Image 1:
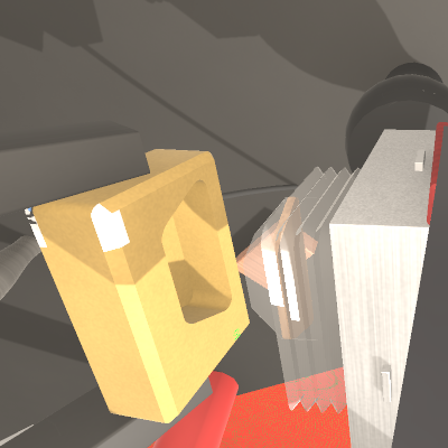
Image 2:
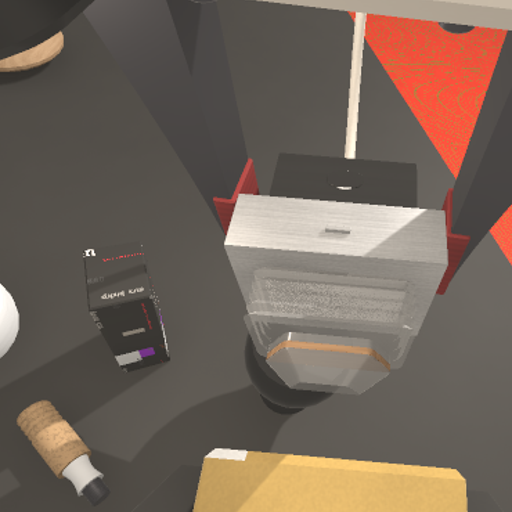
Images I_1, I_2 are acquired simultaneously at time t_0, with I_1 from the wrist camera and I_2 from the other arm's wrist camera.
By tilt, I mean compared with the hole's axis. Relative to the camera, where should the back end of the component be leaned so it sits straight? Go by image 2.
Toward the camera
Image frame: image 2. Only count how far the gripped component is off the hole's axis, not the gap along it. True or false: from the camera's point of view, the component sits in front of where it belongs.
True
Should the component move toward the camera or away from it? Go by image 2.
away
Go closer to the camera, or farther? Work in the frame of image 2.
Farther.
